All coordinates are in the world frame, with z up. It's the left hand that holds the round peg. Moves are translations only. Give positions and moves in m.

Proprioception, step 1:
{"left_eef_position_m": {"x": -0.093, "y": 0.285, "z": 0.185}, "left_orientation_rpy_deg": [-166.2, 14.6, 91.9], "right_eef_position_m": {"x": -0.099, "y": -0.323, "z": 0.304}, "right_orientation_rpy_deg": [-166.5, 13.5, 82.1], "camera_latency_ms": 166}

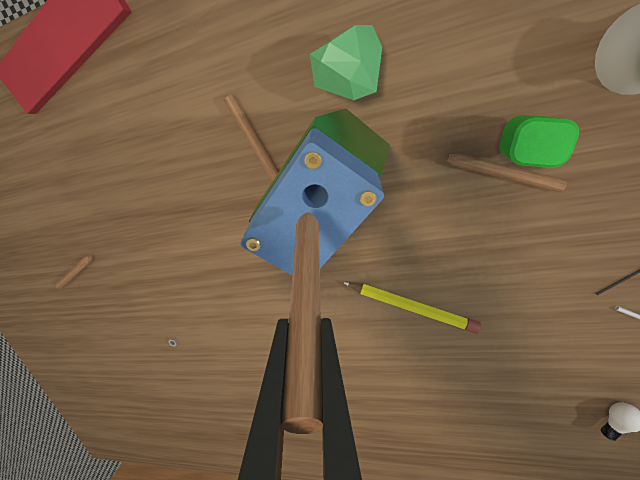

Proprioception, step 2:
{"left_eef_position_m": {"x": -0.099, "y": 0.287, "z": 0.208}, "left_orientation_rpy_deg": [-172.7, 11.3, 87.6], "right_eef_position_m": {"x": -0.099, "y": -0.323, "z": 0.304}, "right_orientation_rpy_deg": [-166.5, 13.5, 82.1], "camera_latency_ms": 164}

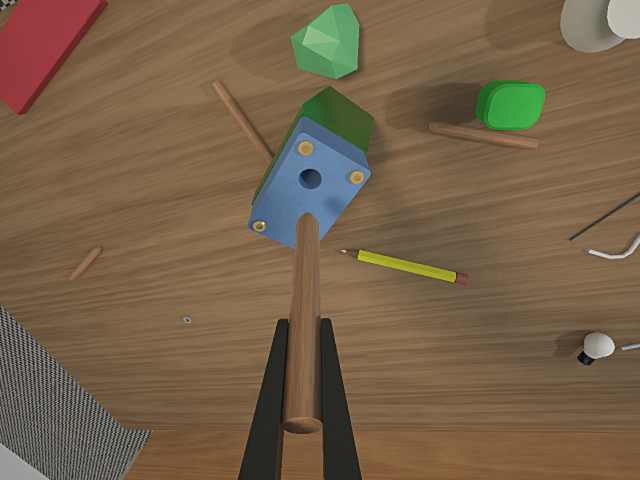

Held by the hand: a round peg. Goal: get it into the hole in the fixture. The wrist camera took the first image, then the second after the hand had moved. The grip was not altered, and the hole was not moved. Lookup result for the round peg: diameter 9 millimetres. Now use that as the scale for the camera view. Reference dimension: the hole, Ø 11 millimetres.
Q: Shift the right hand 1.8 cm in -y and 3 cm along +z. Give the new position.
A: {"x": -0.099, "y": -0.341, "z": 0.334}
